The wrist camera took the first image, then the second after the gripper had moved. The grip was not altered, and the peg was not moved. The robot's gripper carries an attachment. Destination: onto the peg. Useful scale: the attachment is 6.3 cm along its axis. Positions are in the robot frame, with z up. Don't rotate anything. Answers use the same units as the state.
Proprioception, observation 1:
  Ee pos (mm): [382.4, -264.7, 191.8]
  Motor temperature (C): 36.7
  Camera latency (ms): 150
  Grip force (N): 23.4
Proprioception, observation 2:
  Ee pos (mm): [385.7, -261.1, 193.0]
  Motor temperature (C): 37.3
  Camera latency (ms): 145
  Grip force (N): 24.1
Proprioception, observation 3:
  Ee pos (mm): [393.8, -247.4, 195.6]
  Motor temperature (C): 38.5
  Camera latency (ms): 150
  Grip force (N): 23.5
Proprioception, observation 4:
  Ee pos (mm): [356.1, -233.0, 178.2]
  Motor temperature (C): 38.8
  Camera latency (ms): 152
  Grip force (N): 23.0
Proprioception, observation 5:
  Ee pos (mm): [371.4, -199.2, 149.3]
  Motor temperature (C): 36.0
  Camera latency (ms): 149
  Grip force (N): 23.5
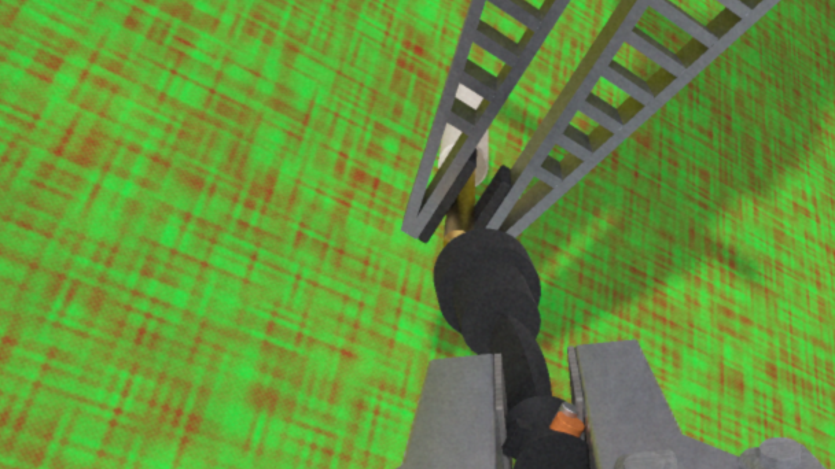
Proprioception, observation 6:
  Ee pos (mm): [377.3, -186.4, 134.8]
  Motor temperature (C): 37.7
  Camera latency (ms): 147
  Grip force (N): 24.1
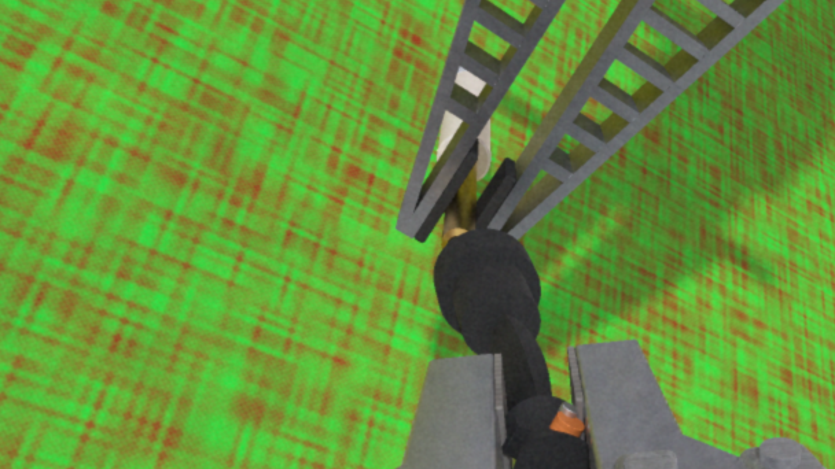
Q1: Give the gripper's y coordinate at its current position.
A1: -186.4
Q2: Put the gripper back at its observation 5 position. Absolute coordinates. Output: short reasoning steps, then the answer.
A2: Now at [377.3, -186.4, 134.8]
Move by [-5.9, -12.8, 14.5]
x: 377.3 - 5.9 = 371.4
y: -186.4 - 12.8 = -199.2
z: 134.8 + 14.5 = 149.3
=> [371.4, -199.2, 149.3]
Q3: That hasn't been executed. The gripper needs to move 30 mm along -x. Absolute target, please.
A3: [347.3, -186.4, 134.8]
